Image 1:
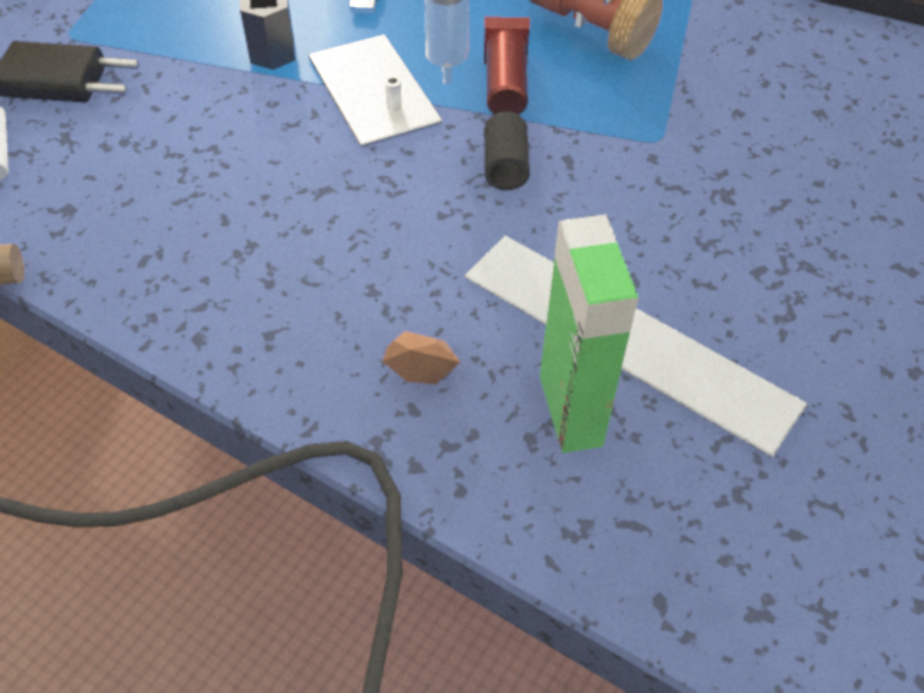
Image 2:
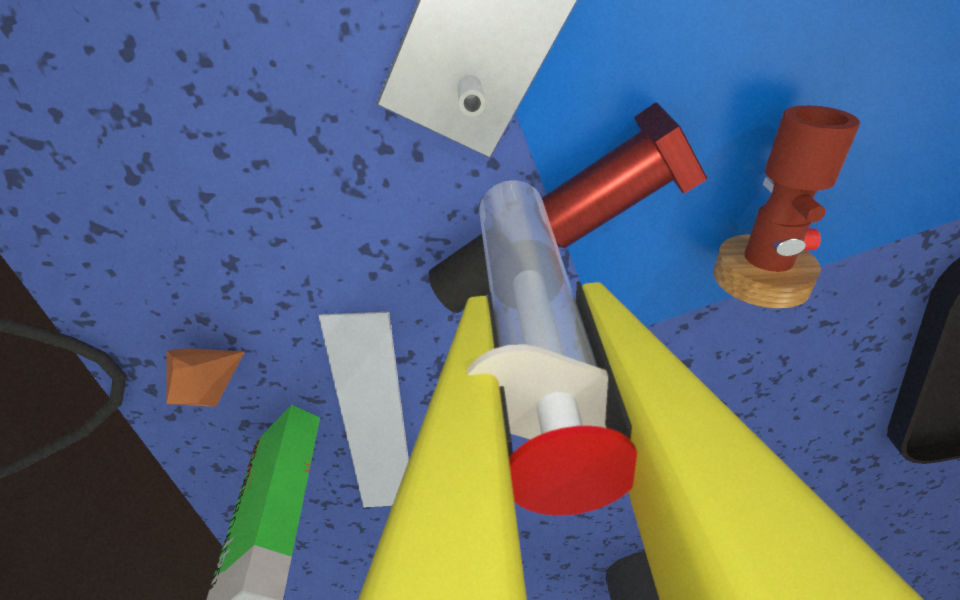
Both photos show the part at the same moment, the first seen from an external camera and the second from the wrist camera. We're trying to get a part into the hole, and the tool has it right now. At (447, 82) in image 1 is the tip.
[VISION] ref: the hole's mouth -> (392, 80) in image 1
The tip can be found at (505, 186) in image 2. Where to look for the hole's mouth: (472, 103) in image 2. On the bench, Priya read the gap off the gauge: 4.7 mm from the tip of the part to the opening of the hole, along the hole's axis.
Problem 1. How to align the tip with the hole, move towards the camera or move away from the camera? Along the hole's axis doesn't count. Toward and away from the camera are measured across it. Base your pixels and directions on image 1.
Away

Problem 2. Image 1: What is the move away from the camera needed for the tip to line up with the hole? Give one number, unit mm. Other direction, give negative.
7.9

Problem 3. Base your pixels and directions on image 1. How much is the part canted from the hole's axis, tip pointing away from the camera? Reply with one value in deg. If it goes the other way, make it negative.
0
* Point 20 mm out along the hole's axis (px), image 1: (390, 43)
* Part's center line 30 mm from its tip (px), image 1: (446, 24)
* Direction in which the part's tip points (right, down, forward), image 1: [-0.01, 0.60, 0.80]
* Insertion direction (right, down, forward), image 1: [-0.01, 0.60, 0.80]
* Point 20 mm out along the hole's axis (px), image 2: (476, 129)
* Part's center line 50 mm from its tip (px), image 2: (527, 281)
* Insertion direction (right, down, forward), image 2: [-0.07, -0.61, 0.79]
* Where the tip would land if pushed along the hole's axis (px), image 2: (504, 179)
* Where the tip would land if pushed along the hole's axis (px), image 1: (447, 90)

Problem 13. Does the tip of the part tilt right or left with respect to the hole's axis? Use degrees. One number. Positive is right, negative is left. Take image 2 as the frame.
0
